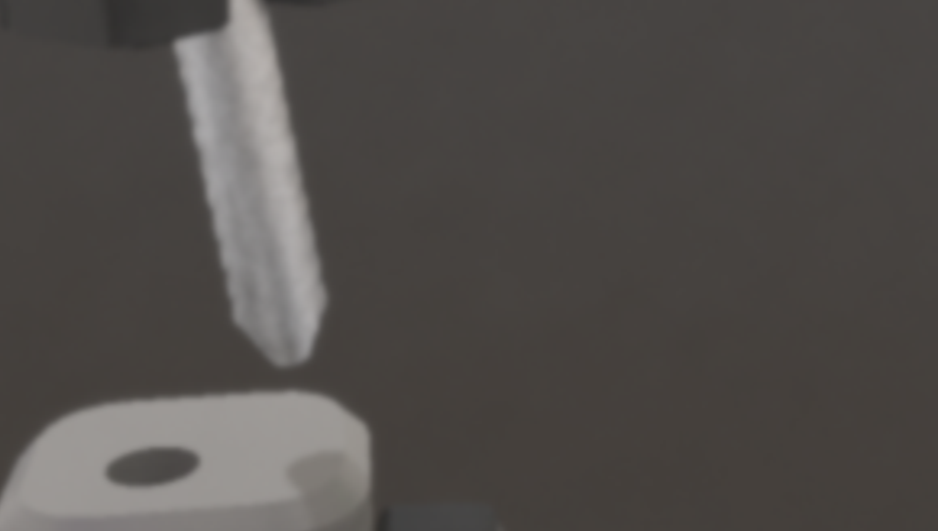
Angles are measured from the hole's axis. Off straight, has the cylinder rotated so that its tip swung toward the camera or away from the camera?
Away from the camera
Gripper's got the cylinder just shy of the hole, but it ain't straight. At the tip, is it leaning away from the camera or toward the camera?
Away
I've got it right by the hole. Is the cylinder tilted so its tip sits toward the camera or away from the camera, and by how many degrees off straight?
Tip away from the camera, 2°
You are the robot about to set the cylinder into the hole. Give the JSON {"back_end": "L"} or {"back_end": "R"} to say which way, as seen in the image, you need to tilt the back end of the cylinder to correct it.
{"back_end": "R"}
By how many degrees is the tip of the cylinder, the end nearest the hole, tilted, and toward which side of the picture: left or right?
9° to the right
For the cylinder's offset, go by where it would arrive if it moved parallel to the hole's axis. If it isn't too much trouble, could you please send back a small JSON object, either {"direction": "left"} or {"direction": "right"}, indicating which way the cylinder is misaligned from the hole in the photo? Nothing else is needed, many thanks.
{"direction": "right"}
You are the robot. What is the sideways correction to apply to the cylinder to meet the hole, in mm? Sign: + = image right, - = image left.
-10.1 mm
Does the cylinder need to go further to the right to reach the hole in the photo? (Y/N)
N
